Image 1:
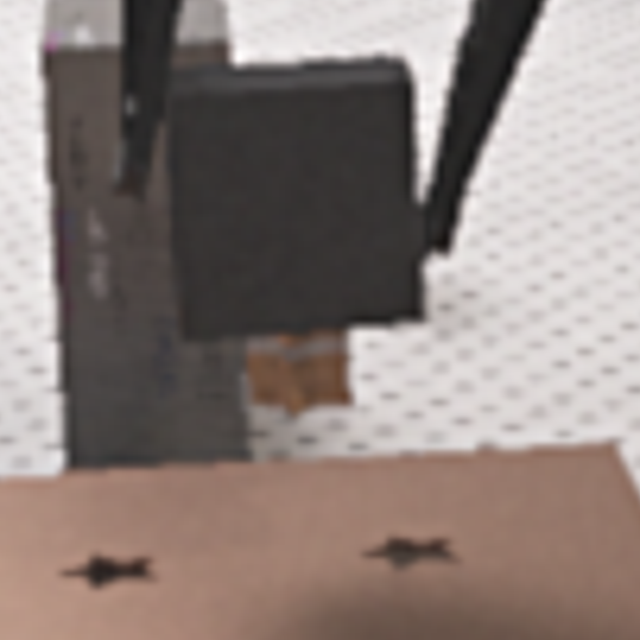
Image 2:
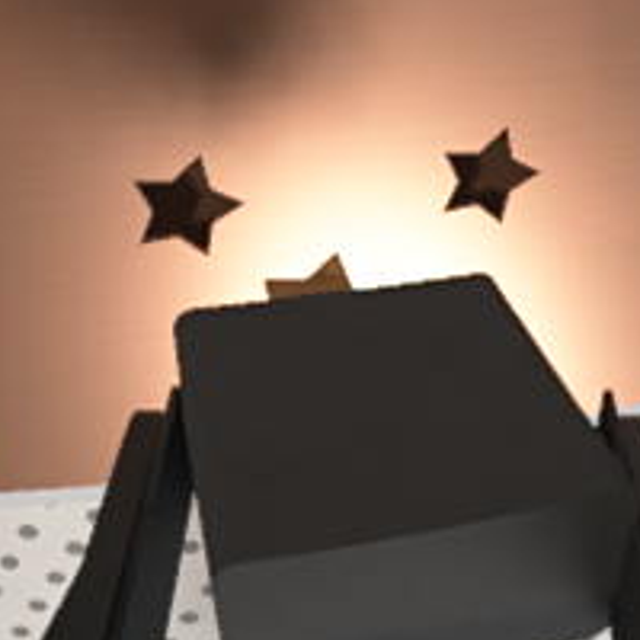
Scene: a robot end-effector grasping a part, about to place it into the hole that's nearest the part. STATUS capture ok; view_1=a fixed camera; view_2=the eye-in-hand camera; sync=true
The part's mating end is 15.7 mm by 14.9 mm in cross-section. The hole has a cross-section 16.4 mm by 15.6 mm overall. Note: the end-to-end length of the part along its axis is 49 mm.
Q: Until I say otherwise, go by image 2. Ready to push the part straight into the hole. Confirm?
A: No. Shift the part 14.0 mm left and 4.9 mm toward the camera. Then slide it straight in.
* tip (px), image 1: [306, 401]
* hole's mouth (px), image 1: [411, 551]
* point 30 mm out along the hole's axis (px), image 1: [404, 357]
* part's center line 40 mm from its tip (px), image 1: [290, 136]
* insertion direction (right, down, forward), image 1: [0.02, 0.96, 0.26]
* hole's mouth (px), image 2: [185, 208]
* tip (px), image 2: [317, 304]
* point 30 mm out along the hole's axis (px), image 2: [201, 329]
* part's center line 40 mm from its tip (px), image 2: [405, 536]
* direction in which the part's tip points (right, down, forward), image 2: [-0.25, -0.35, 0.90]
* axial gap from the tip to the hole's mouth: 23.2 mm
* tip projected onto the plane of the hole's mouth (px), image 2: [288, 217]
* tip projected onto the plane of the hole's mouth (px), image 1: [312, 551]
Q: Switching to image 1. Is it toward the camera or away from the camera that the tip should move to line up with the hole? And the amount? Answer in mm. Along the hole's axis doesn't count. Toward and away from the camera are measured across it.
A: toward, 1.9 mm
